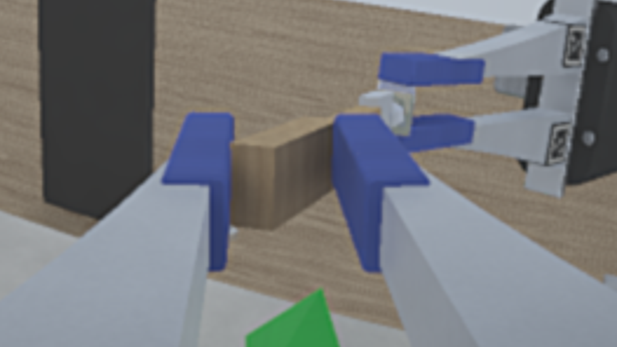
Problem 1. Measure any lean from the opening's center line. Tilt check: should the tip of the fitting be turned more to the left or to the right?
left

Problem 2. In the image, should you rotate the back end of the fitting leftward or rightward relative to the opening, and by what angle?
Rightward, 11.7°

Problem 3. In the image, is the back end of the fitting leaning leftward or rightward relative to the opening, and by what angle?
Leftward, 11.7°

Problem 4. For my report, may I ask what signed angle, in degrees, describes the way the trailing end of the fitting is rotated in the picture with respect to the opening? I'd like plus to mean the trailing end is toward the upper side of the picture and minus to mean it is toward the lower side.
+2.0°

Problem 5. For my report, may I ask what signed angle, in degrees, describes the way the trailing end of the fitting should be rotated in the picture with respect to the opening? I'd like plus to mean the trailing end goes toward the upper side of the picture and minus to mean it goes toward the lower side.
-2.0°

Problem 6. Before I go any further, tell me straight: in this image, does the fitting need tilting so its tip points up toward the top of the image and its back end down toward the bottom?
Yes

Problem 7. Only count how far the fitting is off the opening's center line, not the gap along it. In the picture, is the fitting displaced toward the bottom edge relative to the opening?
No
